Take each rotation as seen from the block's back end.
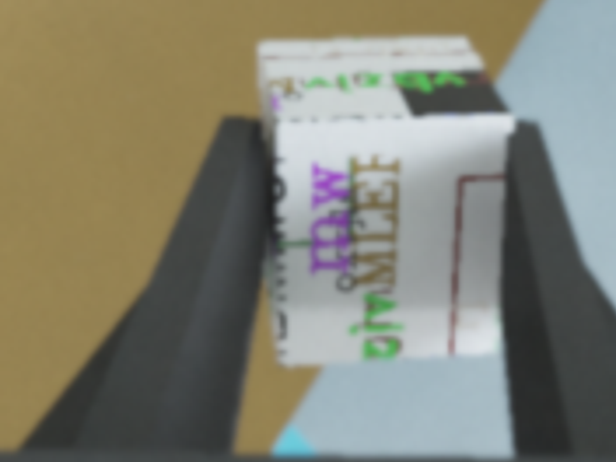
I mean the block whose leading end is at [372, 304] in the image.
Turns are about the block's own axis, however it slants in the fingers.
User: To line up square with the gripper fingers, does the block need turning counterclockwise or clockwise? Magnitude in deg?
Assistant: Clockwise, 10°
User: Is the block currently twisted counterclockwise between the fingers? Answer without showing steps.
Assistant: Yes
